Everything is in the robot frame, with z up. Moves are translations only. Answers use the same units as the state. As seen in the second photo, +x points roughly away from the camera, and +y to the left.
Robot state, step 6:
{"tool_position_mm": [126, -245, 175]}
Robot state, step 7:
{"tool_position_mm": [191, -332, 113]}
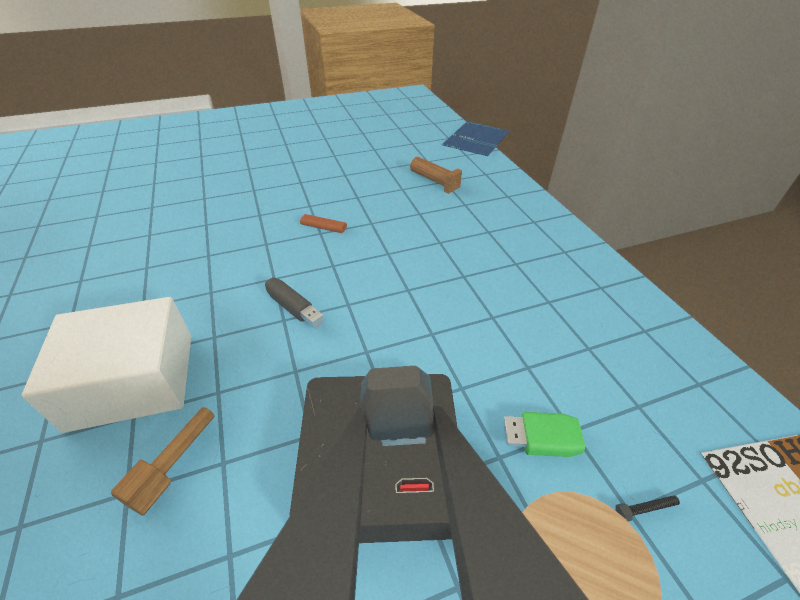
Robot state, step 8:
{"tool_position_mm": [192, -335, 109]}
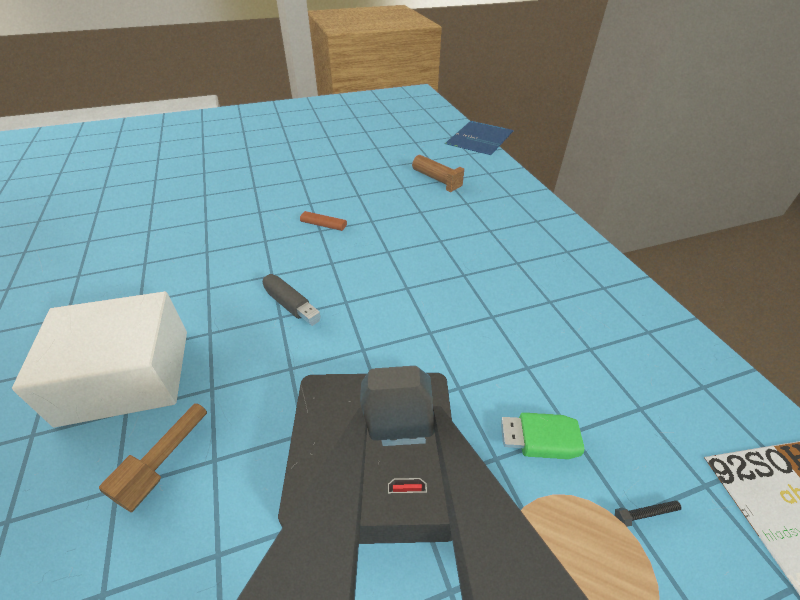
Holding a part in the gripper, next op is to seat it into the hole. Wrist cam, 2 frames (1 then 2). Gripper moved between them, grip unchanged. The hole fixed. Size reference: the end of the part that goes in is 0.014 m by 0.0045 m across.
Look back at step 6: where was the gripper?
[126, -245, 175]
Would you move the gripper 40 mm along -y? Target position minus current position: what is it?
[0, -40, 0]
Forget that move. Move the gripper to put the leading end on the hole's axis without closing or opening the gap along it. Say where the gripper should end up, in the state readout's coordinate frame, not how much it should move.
[192, -337, 109]
